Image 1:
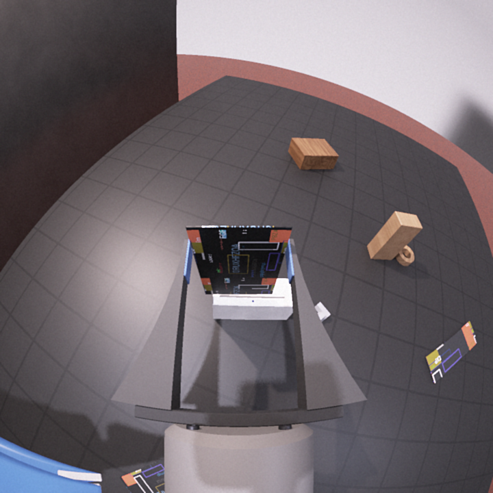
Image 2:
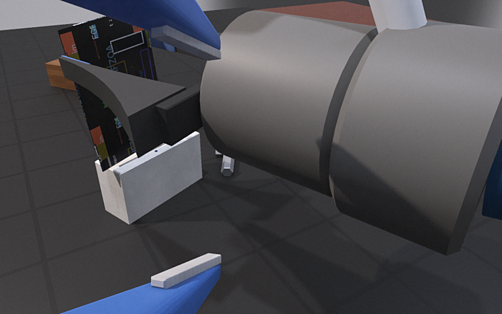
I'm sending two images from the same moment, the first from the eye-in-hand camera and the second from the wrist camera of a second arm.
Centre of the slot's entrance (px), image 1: (252, 297)
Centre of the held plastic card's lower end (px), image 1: (238, 294)
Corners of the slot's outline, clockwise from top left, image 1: (219, 294), (284, 296), (284, 298), (219, 297)
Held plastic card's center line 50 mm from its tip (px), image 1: (238, 262)
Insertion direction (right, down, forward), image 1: [-0.09, 0.53, 0.84]
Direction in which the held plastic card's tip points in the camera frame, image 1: [0.00, 0.54, 0.84]
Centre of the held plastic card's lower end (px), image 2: (137, 151)
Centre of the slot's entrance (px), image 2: (152, 149)
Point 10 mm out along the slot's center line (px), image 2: (150, 136)
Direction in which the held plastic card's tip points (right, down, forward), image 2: [0.04, 0.83, 0.56]
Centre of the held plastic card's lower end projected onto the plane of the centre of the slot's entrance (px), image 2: (138, 156)
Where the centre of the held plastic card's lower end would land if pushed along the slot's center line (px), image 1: (238, 296)

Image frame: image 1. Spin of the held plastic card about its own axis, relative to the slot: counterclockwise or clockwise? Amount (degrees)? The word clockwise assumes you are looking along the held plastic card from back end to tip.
0 degrees

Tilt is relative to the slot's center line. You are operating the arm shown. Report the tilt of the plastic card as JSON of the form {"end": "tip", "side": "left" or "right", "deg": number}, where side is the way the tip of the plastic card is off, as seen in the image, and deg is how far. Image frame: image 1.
{"end": "tip", "side": "right", "deg": 5}

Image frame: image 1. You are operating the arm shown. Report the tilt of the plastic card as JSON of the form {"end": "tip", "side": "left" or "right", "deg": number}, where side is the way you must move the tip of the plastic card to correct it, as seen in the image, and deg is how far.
{"end": "tip", "side": "left", "deg": 5}

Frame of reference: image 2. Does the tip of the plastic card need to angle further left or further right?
Further left

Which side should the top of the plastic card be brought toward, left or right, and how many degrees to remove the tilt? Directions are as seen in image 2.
Right, 4°
